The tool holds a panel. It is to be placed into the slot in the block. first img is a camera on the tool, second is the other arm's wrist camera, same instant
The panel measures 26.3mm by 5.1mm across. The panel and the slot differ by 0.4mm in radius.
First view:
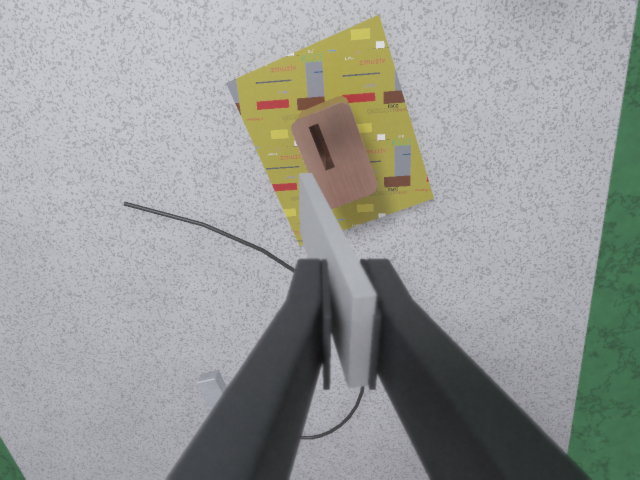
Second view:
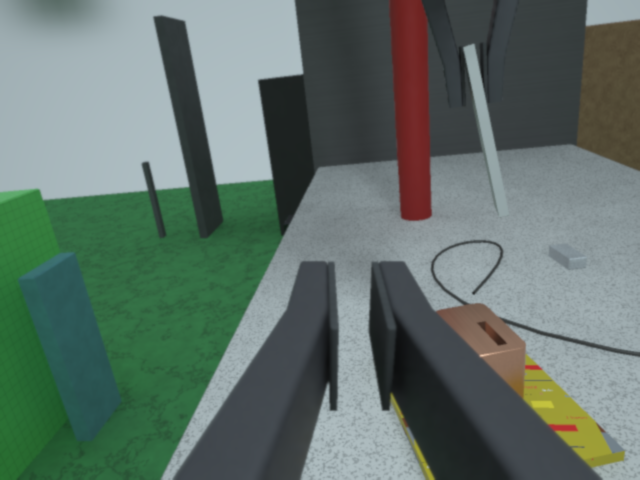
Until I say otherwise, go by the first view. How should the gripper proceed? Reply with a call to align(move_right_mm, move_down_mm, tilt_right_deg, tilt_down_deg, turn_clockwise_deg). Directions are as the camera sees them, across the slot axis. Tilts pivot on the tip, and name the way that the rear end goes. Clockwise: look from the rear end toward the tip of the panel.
align(5.3, -9.6, -11, -3, -22)
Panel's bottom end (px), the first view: (305, 203)
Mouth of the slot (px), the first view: (321, 147)
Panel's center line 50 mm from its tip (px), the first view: (328, 259)
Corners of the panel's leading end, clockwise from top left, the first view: (298, 173), (311, 172), (311, 230), (299, 231)
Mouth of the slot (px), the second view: (491, 332)
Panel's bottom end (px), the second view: (501, 210)
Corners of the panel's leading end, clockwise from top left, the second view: (494, 205), (503, 203), (509, 215), (499, 217)
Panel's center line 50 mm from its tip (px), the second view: (483, 123)
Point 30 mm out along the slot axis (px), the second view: (492, 288)
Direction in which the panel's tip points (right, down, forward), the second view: [0.29, 0.93, 0.24]
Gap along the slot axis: 74.0 mm
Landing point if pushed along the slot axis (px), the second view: (498, 324)
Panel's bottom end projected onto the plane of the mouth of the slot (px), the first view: (312, 163)

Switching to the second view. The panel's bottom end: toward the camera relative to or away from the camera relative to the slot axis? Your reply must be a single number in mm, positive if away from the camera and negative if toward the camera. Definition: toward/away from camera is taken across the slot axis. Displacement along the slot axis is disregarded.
+10.2

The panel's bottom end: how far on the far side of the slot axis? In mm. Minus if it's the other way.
+10.2
